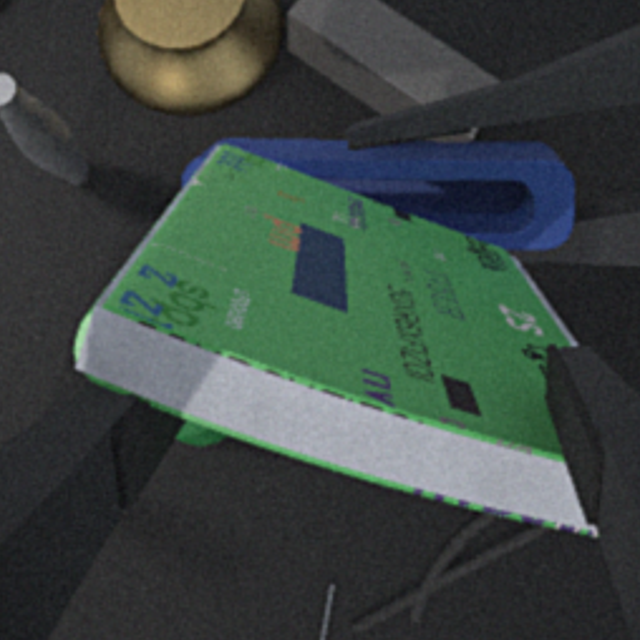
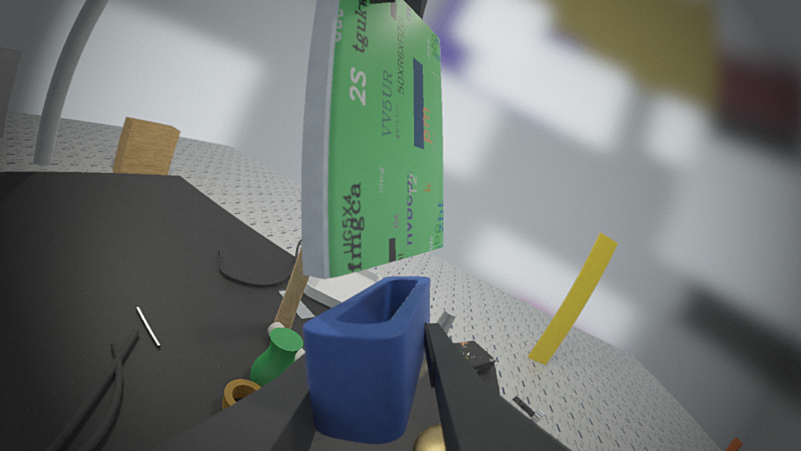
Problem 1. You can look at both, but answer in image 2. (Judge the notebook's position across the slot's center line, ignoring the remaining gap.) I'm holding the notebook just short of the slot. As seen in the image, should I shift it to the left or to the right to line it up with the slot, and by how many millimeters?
To the left, 1.2 mm
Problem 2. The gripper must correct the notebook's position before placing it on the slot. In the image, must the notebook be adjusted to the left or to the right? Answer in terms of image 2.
To the left
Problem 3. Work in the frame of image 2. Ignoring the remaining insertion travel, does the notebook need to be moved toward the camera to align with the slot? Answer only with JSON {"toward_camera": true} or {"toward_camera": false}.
{"toward_camera": true}
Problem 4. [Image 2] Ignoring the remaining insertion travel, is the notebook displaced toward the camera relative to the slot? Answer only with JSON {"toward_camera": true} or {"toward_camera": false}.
{"toward_camera": false}
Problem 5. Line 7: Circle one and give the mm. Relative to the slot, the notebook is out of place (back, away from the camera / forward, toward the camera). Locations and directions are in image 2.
Back, away from the camera, 2.9 mm
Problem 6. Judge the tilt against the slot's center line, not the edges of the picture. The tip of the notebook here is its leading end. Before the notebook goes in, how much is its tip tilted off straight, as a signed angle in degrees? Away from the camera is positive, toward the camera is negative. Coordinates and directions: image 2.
+6°
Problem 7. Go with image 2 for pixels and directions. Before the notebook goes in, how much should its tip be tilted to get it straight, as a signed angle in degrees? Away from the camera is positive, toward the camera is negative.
-6°
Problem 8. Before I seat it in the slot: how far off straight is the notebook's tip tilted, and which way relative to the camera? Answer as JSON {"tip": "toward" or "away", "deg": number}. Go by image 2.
{"tip": "away", "deg": 6}
